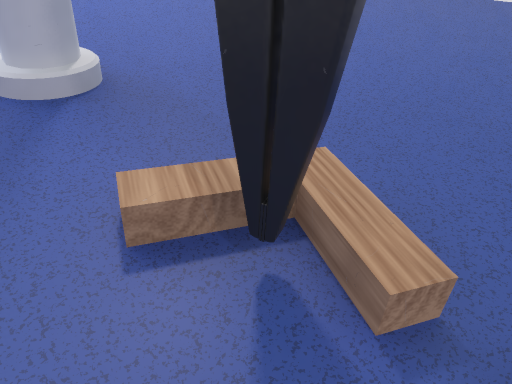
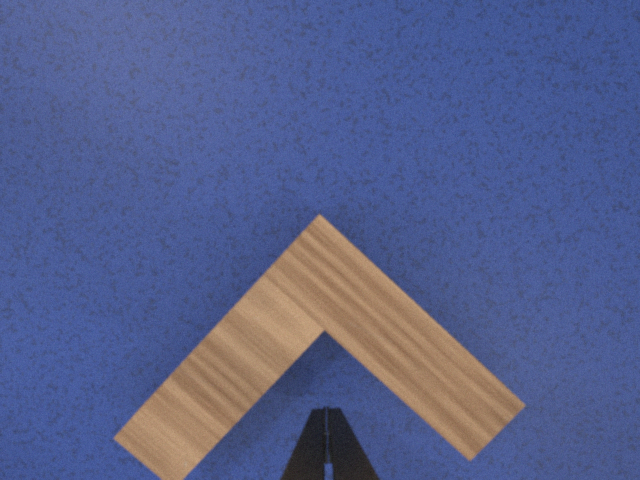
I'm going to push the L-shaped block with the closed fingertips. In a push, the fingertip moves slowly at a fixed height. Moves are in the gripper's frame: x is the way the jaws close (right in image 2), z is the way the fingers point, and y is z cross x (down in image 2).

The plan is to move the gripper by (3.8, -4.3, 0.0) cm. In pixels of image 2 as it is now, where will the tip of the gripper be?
(421, 307)

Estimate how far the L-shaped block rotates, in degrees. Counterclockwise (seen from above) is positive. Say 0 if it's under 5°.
21
